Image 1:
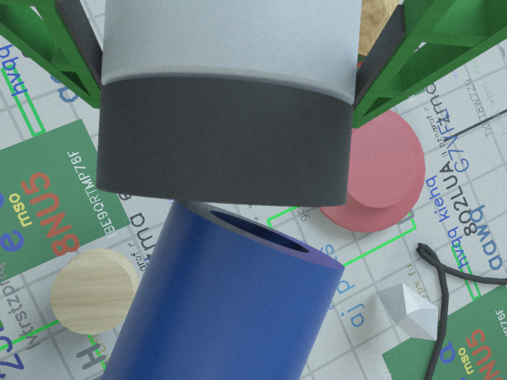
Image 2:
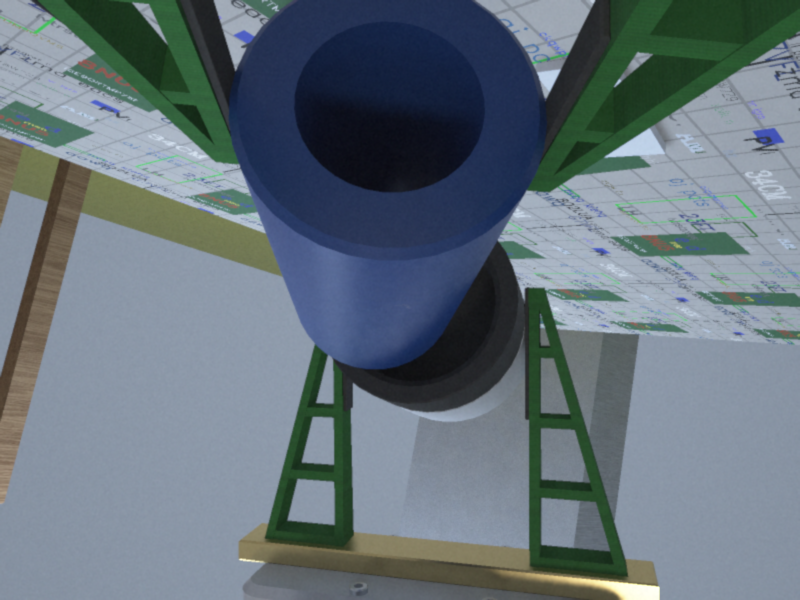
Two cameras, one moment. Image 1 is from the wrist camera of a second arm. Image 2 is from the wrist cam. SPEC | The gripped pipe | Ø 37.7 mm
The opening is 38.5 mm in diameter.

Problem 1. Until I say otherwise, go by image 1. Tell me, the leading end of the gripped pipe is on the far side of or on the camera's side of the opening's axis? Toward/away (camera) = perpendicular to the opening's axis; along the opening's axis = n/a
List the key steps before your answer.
Image 1: tip at (259, 230), opening at (223, 194)
Image 2: tip at (374, 289), opening at (414, 300)
Let g be the gap along the axis, d the offset away from image 1's camera, and s the offset to the right in image 1
s ≈ 7.9 mm
In image 1 it looks 7.0 mm out along the axis: 1.0 g - 0.05 d = 7.0
In image 2 it looks 8.3 mm out along the axis: 0.35 g + 0.7 d + 0.62 s = 8.3
Solving: g = 7.1 mm, d = 1.3 mm
Answer: far side

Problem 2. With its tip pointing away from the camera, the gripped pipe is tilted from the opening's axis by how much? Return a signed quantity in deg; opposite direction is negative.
+1

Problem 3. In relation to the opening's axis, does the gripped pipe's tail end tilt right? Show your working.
Tip at (259, 230)
30 mm back along its center line: (205, 363)
If it were straight, that would be at (249, 371)
The difference has a component of 45.1 px left
At about 4.76 px/mm, that's 45.1 / 4.76 = 9.5 mm
Its tail end leans asin(9.5 / 30) = 18° that way, so its tip points right
Answer: no
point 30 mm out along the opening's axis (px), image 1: (214, 339)
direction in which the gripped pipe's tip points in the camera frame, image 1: [0.38, -0.93, -0.01]
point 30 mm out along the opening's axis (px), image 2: (378, 261)
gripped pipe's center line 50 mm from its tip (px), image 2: (381, 207)
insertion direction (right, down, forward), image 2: [0.26, 0.26, 0.93]
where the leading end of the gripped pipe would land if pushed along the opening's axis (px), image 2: (383, 297)
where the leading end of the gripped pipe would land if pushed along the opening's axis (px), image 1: (261, 197)
